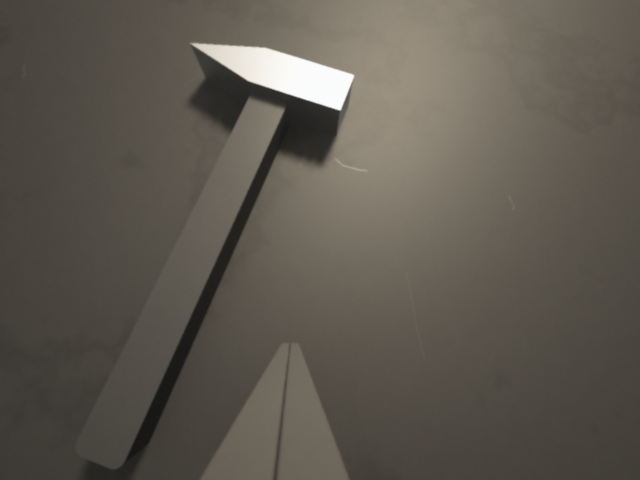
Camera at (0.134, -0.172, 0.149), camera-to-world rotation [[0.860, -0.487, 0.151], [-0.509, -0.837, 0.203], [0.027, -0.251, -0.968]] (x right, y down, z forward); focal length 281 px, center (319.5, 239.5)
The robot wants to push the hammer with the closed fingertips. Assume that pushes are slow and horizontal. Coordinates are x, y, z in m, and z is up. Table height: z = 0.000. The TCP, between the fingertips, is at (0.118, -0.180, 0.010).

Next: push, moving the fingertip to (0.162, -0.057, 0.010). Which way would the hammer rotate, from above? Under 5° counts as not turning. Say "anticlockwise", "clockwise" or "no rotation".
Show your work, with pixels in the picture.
The push goes from (290, 346) to (253, 110).
In the picture, it goes mostly up.
The center of mass is at (276, 105).
The push's line passes left of the center of mass.
Pushing up, left of the center of mass, turns it clockwise.
Answer: clockwise
